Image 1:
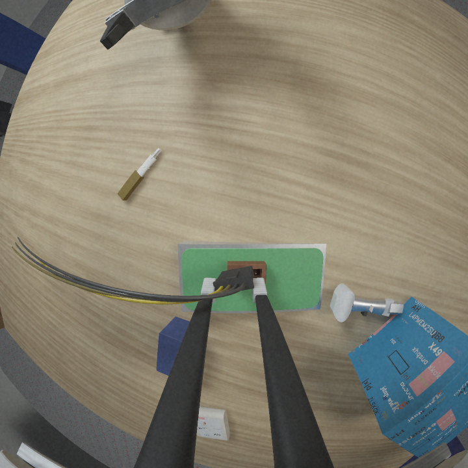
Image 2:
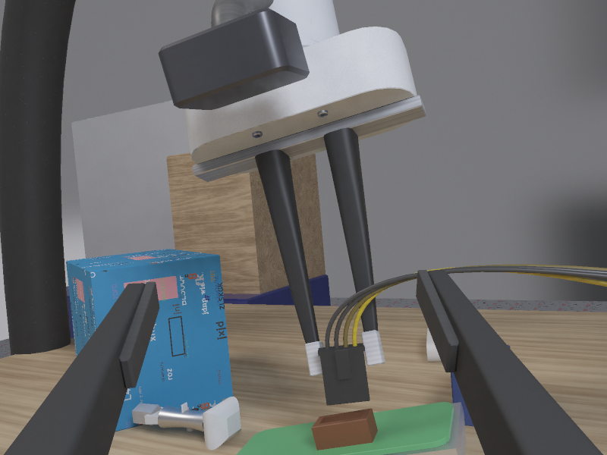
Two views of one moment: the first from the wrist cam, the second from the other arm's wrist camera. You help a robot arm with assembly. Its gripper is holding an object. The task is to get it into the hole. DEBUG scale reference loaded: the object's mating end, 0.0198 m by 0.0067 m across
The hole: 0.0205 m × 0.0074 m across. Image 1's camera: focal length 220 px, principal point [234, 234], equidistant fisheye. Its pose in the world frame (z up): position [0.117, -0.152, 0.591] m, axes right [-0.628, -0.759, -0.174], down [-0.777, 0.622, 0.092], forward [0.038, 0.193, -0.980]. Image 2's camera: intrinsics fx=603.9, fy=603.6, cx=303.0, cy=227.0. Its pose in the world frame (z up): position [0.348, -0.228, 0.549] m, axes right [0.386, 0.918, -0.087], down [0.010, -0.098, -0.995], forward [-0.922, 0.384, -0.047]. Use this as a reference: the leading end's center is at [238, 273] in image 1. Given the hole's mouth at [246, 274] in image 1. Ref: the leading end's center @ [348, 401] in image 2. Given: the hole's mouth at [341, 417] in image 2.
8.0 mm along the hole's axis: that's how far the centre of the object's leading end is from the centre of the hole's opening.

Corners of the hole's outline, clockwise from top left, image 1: [231, 269], [261, 268], [261, 279], [231, 279]
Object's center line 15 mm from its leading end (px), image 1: [235, 280]
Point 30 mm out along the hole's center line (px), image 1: [249, 289]
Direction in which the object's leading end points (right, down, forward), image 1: [0.13, -0.09, 0.99]
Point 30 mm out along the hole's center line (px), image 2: [325, 355]
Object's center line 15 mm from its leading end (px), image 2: [344, 368]
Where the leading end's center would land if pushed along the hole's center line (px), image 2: [352, 417]
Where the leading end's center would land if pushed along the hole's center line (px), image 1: [237, 270]
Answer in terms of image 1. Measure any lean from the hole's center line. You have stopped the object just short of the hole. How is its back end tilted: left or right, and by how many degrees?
Left, 7°
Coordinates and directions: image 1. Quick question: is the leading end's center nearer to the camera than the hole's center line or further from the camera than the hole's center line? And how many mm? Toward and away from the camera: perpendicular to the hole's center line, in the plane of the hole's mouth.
3.8 mm nearer
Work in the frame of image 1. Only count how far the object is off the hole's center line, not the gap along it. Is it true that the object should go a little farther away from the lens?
Yes
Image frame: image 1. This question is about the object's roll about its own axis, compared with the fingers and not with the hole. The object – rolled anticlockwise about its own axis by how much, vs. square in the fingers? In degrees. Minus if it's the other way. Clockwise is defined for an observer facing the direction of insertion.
+13
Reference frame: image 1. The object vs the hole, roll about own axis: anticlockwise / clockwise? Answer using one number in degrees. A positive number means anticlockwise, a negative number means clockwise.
+13
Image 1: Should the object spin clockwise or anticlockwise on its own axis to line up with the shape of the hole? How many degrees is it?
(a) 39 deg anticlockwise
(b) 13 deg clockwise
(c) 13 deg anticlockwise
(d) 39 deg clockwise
b
